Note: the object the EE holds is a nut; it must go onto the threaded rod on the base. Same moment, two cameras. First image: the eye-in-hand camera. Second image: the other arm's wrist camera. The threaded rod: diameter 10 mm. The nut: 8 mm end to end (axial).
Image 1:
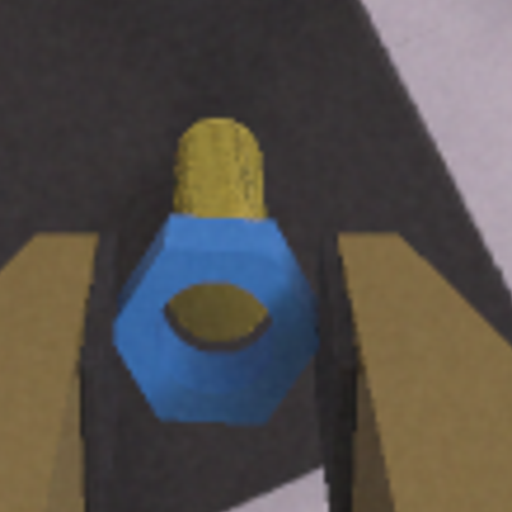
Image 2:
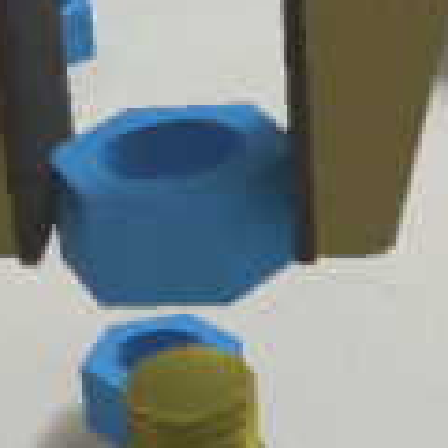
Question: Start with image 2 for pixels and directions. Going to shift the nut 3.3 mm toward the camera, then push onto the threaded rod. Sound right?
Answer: No. Swing the nut's tail end 2 degrees right and 3 degrees toward the camera, pivoting on its leading end. Then make that move, and slide it straight on.
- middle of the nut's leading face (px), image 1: x=219, y=300
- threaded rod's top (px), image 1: x=219, y=297
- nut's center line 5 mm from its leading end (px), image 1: x=216, y=322
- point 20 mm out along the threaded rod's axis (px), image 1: x=220, y=395
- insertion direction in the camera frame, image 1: [0.00, -0.35, 0.94]
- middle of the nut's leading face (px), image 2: x=185, y=257
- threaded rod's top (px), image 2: x=188, y=377
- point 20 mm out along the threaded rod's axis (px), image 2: x=167, y=127
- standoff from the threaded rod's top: 8.2 mm
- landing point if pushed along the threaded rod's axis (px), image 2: x=192, y=354
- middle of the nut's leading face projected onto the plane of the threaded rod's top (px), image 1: x=218, y=264
